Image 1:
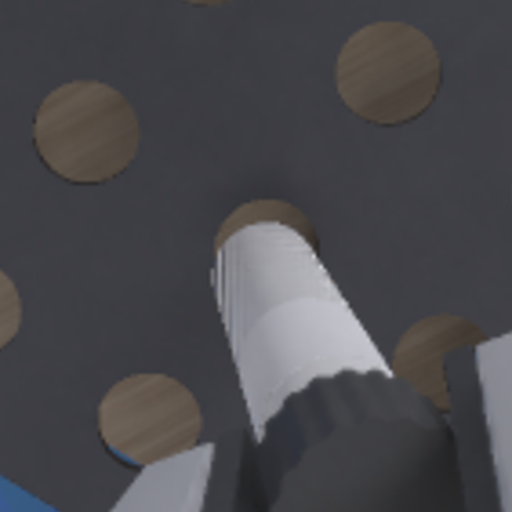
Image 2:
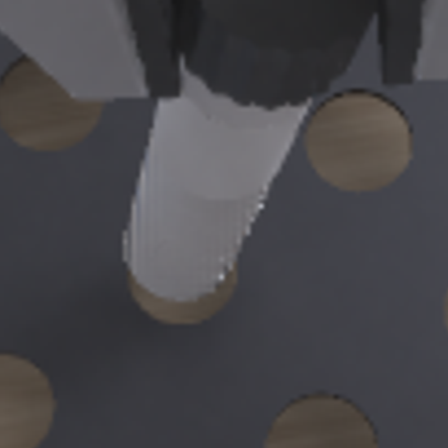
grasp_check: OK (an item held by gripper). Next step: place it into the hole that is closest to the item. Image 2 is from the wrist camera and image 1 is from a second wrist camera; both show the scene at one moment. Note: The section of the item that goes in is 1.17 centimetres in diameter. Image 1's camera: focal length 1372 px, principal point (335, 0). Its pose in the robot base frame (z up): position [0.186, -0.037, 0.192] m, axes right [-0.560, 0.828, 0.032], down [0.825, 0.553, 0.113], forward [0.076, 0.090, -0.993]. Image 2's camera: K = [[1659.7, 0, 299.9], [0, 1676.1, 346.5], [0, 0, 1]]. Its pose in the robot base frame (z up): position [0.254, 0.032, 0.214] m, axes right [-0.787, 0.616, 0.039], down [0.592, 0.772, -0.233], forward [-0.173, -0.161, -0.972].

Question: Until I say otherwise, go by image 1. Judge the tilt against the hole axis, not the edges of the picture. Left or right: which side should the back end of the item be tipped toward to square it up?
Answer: Left

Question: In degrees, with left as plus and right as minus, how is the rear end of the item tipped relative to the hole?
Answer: -7°

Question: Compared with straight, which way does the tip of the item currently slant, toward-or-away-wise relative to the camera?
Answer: Away from the camera

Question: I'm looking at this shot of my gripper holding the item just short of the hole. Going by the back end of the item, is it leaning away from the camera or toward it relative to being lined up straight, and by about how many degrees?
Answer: Toward the camera, 4°
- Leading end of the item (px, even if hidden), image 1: (264, 272)
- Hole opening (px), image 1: (267, 250)
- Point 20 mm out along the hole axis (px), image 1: (264, 307)
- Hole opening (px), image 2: (182, 270)
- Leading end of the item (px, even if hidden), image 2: (178, 250)
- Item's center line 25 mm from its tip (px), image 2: (208, 168)
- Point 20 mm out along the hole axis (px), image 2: (176, 214)
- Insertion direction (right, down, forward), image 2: [-0.04, 0.23, 0.97]
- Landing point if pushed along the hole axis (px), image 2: (180, 271)
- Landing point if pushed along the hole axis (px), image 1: (265, 252)
